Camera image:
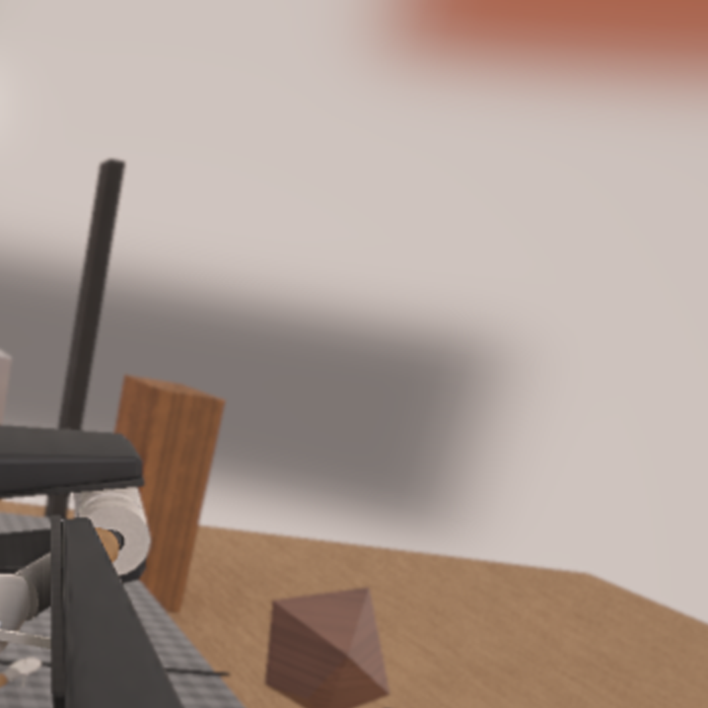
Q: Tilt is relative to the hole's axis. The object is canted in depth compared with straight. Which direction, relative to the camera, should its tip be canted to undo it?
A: Toward the camera
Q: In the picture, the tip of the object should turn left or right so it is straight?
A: left
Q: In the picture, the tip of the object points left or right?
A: right
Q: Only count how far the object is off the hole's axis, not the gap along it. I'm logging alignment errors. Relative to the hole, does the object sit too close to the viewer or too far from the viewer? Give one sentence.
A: It sits too close to the viewer.
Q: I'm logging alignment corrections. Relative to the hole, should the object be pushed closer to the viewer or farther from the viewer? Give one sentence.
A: It should be pushed farther from the viewer.
